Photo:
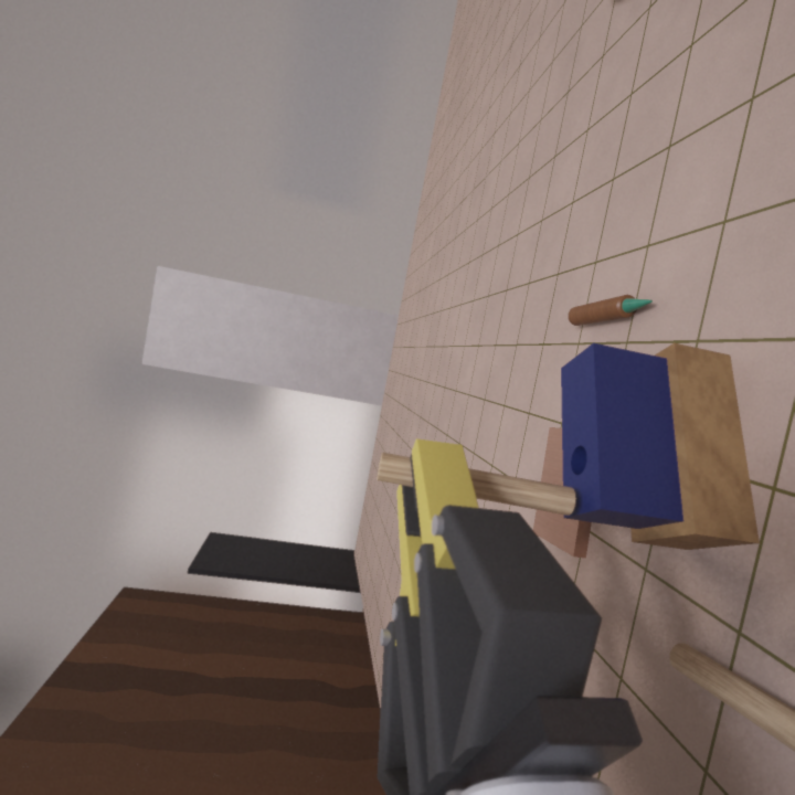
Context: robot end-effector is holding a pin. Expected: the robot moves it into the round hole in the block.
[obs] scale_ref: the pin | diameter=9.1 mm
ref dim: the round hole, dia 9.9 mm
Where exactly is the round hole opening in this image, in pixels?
[578, 460]

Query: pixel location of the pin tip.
[569, 501]

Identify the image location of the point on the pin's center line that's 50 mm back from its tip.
[419, 473]

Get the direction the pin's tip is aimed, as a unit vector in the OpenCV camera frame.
[0.98, 0.19, 0.07]

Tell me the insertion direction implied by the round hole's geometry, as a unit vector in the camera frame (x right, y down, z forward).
[0.97, 0.17, 0.16]

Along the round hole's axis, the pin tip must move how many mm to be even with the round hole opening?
3 mm

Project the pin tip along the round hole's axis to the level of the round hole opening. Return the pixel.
[578, 502]

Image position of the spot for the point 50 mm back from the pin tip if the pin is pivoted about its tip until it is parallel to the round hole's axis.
[421, 478]

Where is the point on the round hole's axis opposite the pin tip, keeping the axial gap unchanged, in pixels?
[569, 458]

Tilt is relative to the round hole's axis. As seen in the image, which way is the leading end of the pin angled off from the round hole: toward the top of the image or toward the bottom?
bottom

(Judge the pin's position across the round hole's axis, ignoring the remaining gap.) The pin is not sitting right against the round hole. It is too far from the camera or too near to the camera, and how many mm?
Too near to the camera, by 3 mm.

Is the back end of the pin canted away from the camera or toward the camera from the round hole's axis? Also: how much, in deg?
Away, 5°
